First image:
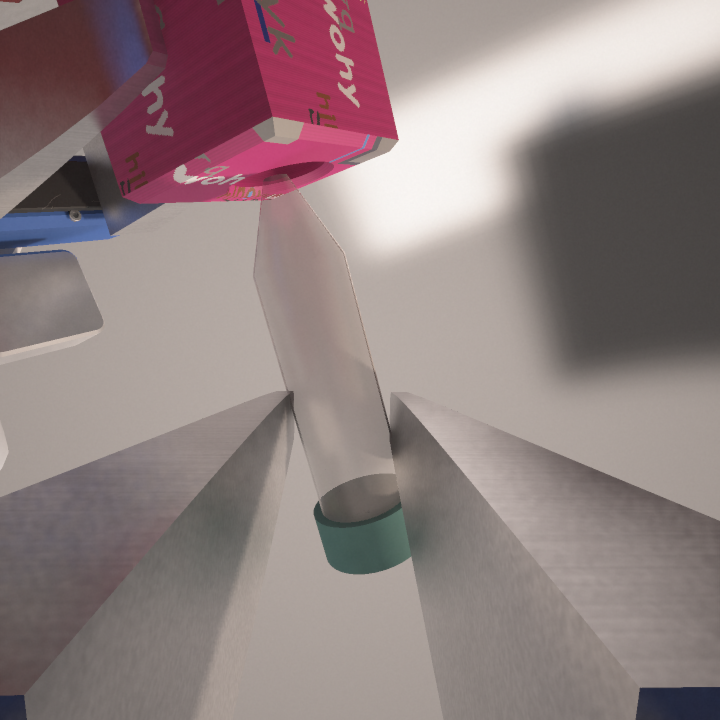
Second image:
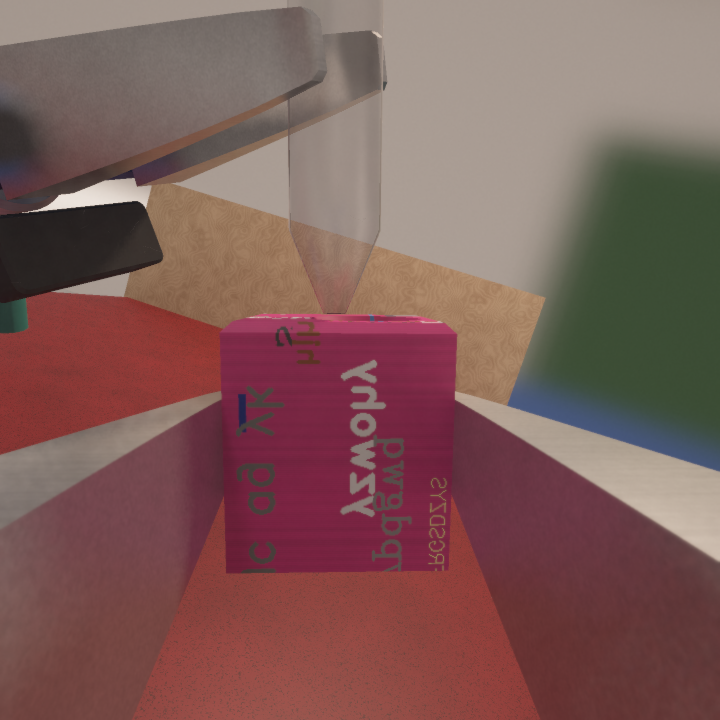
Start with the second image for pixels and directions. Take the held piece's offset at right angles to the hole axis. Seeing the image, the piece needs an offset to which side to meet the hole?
The right
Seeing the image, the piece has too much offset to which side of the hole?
The left
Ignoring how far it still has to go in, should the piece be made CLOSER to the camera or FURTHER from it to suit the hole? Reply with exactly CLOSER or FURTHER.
CLOSER
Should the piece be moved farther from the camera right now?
No
